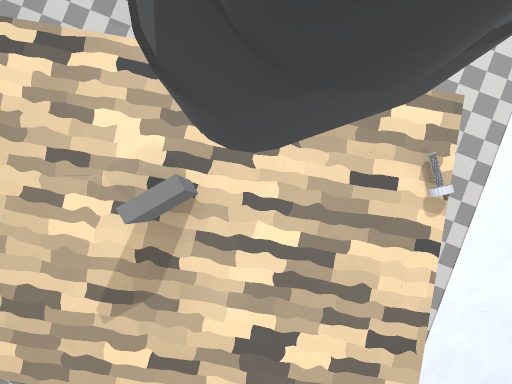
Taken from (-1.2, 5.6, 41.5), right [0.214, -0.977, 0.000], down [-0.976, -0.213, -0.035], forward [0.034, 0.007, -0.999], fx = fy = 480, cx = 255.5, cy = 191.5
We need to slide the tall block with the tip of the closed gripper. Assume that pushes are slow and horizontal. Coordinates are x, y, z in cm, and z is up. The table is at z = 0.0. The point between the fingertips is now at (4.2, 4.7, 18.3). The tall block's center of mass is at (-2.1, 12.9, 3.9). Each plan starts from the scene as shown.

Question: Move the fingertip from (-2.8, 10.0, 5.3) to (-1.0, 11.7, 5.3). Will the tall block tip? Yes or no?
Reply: Yes

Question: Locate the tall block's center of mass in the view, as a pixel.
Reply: (161, 200)

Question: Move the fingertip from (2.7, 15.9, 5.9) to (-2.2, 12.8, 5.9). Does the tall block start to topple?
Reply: Yes
